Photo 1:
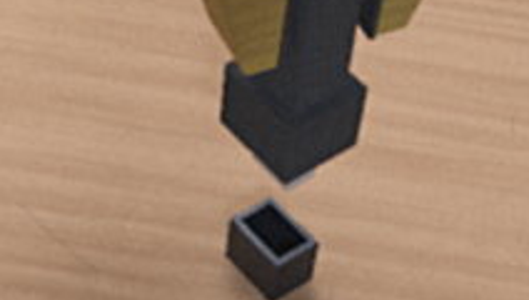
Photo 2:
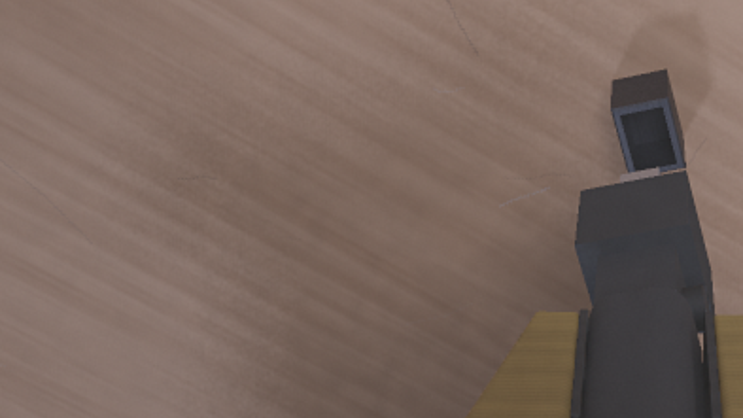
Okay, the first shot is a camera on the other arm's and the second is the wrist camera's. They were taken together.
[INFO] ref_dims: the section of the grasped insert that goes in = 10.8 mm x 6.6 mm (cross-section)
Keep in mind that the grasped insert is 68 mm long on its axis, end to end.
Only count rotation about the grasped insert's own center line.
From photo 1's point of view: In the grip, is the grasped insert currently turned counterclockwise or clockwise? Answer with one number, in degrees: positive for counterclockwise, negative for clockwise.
+13

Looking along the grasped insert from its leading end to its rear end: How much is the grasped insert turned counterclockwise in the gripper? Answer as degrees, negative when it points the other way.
-13

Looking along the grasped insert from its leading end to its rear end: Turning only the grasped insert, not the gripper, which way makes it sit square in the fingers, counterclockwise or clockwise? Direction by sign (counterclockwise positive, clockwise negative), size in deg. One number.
+13
